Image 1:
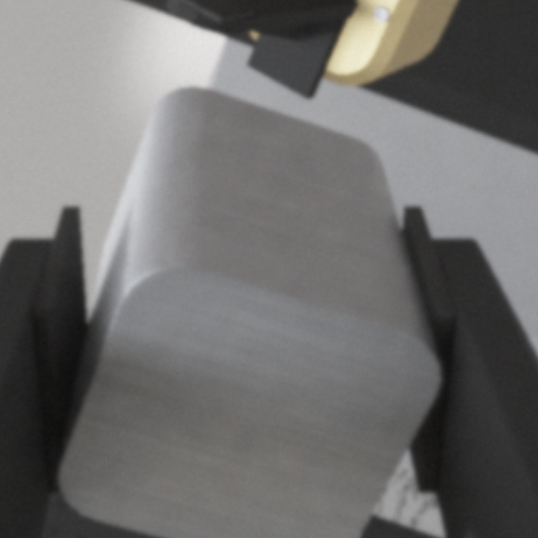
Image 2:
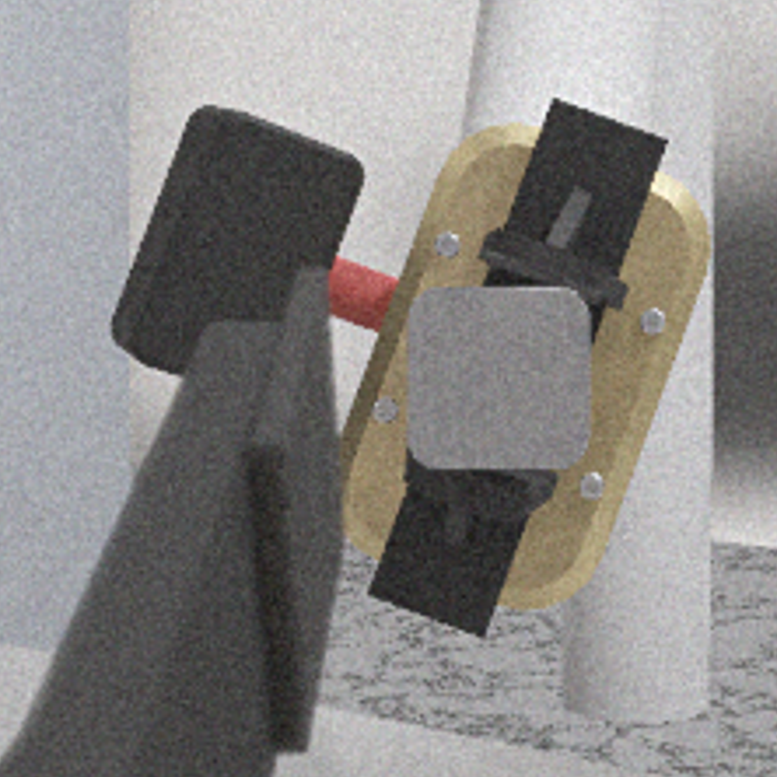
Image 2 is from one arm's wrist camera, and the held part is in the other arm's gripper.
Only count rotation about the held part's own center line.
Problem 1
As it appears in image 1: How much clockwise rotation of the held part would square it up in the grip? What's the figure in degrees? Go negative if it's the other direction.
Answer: -20
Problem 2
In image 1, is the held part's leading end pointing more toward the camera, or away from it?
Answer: Away
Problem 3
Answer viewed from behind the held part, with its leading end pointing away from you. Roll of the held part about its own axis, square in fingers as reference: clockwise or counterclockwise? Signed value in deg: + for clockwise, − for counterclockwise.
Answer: 20
